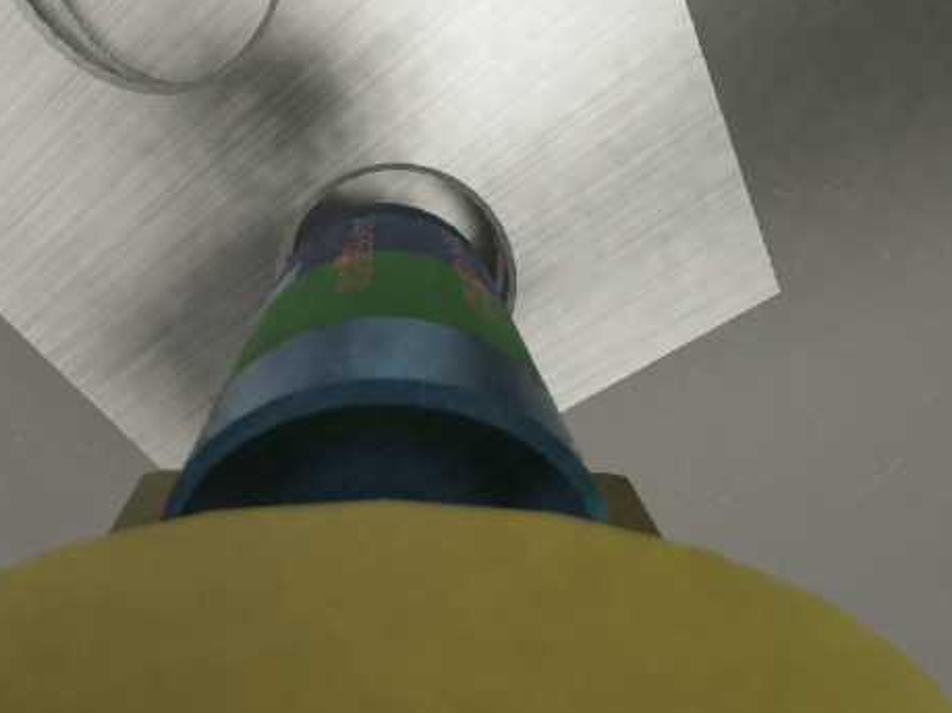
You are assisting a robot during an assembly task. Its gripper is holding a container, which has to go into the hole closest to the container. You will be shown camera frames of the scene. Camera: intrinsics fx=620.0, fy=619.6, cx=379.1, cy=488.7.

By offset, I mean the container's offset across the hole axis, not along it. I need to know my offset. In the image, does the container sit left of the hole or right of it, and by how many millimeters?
Left of it, 3.0 mm
